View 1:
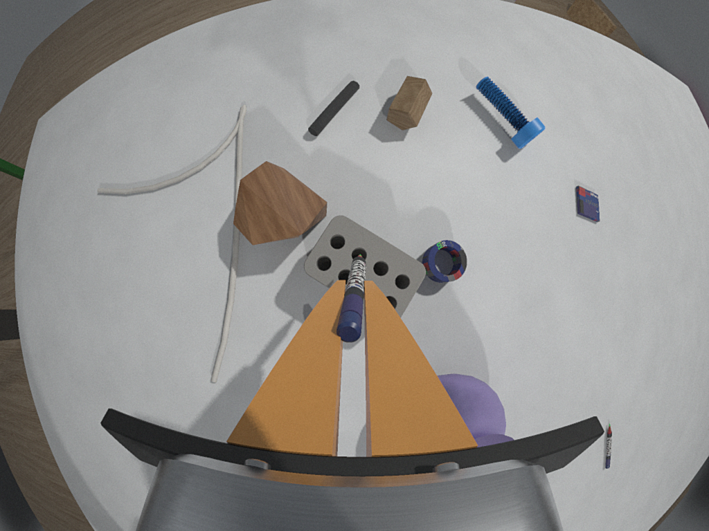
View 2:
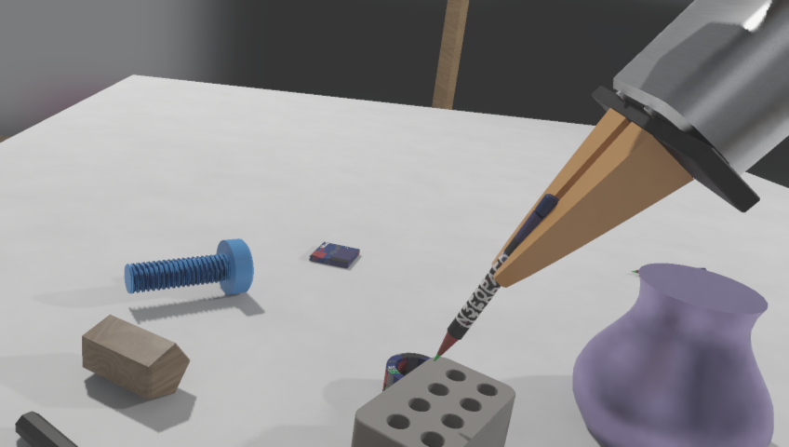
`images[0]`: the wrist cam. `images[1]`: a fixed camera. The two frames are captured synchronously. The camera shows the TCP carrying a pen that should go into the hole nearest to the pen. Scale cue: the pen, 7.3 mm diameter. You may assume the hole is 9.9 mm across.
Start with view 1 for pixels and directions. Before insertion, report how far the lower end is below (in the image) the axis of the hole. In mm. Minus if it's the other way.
+3

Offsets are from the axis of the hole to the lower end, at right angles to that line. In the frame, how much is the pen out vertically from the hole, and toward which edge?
3 mm, toward the bottom edge

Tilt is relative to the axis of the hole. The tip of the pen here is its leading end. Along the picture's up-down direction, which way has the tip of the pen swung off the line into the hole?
Upward

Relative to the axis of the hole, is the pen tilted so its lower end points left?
No

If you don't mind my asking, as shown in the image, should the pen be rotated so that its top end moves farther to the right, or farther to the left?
Its top end should move 5.0° farther to the right.
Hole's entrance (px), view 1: (359, 255)
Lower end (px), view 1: (360, 255)
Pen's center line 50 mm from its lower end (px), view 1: (355, 288)
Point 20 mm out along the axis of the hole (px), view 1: (360, 250)
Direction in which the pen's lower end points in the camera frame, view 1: [0.06, -0.30, 0.95]
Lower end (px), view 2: (434, 360)
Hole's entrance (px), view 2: (419, 404)
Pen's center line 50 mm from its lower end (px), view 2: (501, 270)
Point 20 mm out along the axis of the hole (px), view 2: (426, 364)
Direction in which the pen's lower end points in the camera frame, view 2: [-0.50, 0.78, 0.37]
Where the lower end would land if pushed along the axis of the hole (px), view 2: (426, 406)
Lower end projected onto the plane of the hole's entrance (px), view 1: (358, 259)

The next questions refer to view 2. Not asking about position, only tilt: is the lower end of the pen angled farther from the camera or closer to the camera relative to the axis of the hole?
Farther
